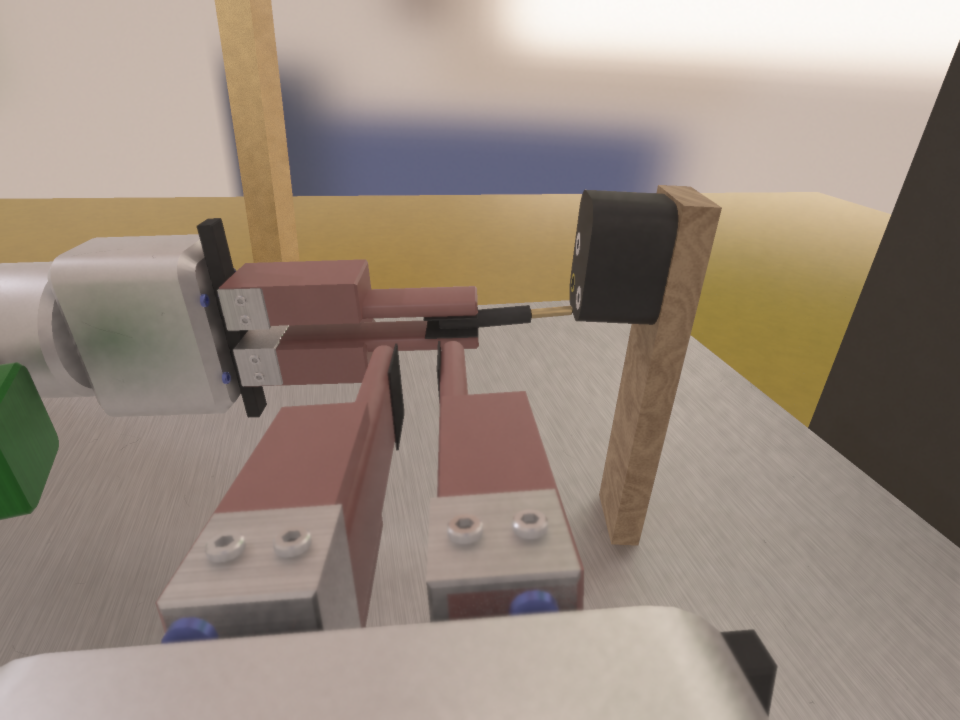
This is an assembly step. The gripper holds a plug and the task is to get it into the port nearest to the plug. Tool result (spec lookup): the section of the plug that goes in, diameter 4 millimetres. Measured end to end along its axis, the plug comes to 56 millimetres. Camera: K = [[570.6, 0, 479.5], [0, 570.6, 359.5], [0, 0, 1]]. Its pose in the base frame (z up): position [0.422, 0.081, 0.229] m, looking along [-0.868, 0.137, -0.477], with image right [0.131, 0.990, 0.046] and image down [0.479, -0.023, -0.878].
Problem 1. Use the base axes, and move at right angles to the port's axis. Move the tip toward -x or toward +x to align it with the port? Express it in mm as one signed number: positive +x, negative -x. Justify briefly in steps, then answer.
Move toward the bottom of the picture ≈ -5.2 mm, along [0.38, -0.06, -0.92]
Move away from the viewer ≈ -1.1 mm, along [-0.91, 0.13, -0.38]
x: -5.2 × 0.38 + -1.1 × -0.91 = -1.0 mm
Final answer: -1.0
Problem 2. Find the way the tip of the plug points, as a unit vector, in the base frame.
[0.02, 1.00, 0.09]
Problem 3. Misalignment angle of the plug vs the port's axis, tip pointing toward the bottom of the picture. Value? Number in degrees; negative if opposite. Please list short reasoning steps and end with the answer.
Tip at (571, 310)
50 mm back along its center line: (453, 320)
If it were straight, that would be at (452, 304)
The difference has a component of 16.2 px toward the bottom of the picture
At about 2.42 px/mm, that's 16.2 / 2.42 = 6.7 mm
Its back end leans asin(6.7 / 50) = 8° that way, so its tip points toward the top of the picture
Final answer: -8
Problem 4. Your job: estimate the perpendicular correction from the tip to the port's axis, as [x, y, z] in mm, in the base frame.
[-0.9, 0.1, 5.3]
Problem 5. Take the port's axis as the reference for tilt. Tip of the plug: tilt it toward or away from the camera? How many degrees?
Toward, 5°
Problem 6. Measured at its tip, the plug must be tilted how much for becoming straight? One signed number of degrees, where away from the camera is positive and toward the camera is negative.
-5°
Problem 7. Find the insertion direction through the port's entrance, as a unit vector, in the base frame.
[0.15, 0.99, 0.00]
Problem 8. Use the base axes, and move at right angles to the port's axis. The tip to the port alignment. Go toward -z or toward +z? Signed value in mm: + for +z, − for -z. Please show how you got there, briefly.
Move toward the bottom of the picture ≈ -5.2 mm, along [0.38, -0.06, -0.92]
Move away from the viewer ≈ -1.1 mm, along [-0.91, 0.13, -0.38]
z: -5.2 × -0.92 + -1.1 × -0.38 = 5.2 mm
Final answer: 5.2
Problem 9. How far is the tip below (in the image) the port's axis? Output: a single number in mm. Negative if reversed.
5.2
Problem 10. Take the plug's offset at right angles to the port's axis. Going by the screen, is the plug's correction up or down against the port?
The correction is up on the screen.
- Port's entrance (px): (578, 297)
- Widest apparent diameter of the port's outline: 11 px
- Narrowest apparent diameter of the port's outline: 2 px
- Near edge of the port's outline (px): (579, 297)
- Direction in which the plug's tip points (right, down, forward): [0.99, -0.10, 0.08]
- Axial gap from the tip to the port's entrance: 2.2 mm
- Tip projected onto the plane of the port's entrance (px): (577, 310)
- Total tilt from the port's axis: 9°
